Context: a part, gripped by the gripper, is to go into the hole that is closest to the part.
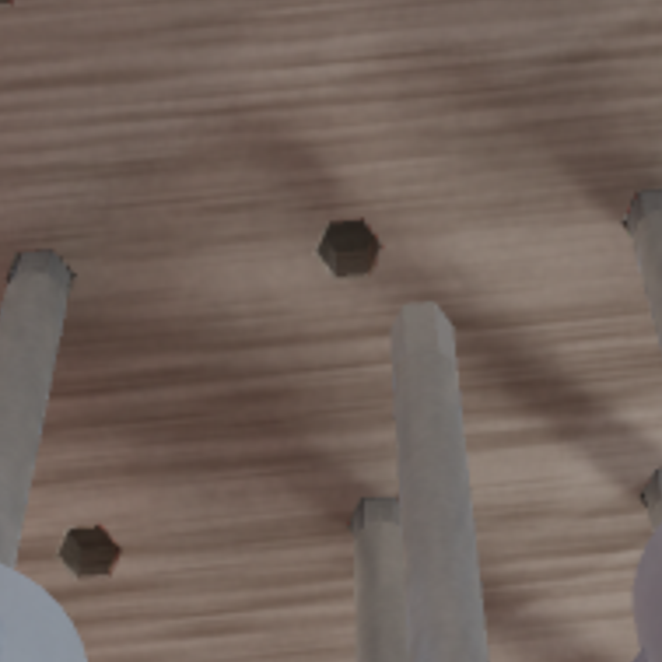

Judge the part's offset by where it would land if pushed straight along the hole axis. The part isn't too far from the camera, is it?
Yes, it is.
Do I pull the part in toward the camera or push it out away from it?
Pull it in toward the camera, 1.7 mm.
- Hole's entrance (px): (349, 249)
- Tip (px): (421, 327)
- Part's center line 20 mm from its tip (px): (430, 438)
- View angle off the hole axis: 20 deg
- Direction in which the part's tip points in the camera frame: [-0.06, -0.53, 0.84]
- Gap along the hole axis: 12.4 mm
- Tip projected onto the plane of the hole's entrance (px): (416, 267)
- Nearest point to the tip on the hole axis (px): (350, 308)
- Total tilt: 0 deg
